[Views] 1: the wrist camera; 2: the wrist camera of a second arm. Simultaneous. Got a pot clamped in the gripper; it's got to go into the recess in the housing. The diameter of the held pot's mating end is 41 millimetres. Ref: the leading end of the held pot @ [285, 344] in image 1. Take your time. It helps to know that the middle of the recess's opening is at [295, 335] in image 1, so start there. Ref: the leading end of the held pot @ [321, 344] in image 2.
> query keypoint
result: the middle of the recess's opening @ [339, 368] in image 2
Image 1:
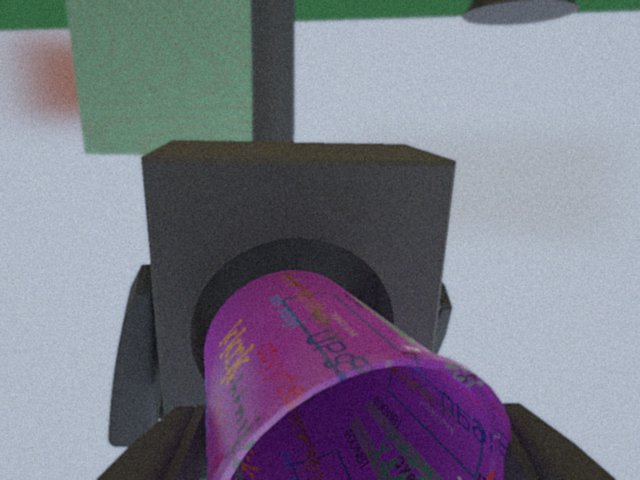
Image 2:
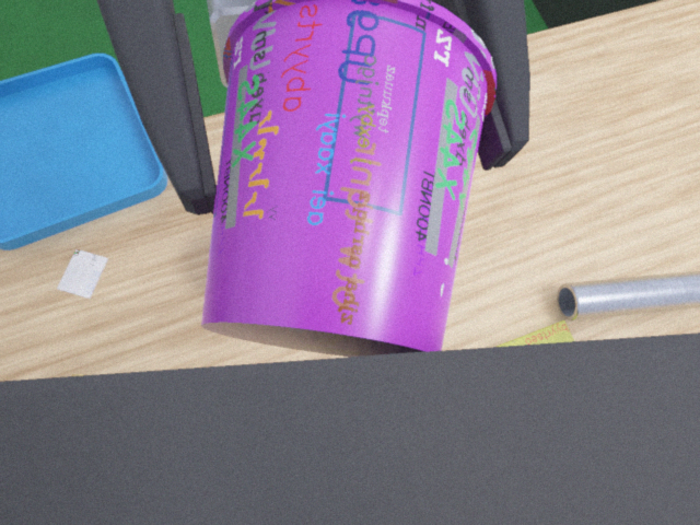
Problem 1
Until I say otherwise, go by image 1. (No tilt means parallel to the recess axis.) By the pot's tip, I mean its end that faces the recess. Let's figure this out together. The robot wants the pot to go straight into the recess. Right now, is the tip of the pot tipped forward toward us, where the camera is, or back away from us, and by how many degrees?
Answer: Forward toward us, 2 degrees.
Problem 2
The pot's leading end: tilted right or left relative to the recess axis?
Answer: Left
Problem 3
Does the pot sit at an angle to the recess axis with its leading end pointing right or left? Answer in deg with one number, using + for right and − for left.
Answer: -12
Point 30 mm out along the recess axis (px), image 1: [307, 408]
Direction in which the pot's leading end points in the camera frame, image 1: [-0.33, -0.29, 0.90]
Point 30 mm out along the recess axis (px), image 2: [328, 206]
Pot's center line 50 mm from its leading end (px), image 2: [357, 95]
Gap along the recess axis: 4.3 mm
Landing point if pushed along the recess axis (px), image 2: [322, 370]
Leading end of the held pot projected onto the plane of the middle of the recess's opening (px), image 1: [284, 336]
